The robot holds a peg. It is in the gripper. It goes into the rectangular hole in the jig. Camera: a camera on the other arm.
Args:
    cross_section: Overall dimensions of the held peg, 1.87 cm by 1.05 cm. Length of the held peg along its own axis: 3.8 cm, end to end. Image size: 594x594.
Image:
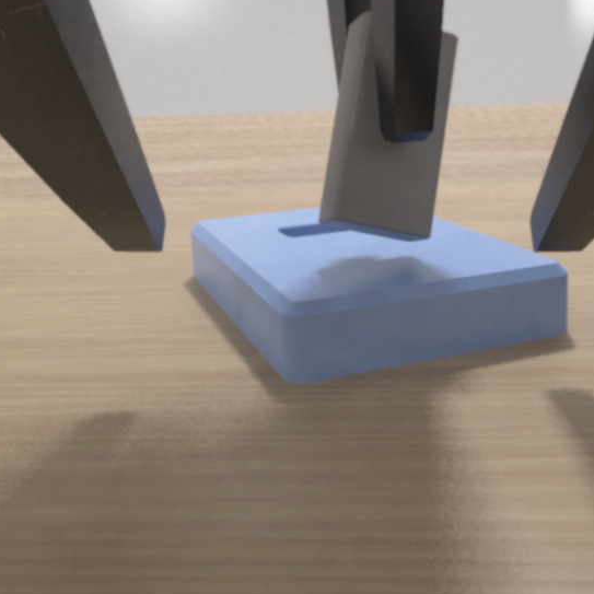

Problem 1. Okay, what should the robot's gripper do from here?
Tilt the peg's top 11° left and 19° to the near side, pivoting on its leading end. Twist it 4° counterclockwise, as seen from its top. Move the peg 9.6 mm left and 33.0 mm to the far side. Then push it straight in.

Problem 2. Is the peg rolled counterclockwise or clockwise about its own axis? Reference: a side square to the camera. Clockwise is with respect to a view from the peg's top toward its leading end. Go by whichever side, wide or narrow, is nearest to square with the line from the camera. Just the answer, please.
counterclockwise
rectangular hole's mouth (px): (324, 227)
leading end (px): (373, 231)
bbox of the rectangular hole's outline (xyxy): [275, 219, 374, 237]
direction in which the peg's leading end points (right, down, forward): [-0.15, 0.98, -0.15]
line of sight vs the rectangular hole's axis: 78°
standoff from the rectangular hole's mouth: 5.9 mm
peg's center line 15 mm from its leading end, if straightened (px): (370, 147)
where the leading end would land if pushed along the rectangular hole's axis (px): (374, 264)
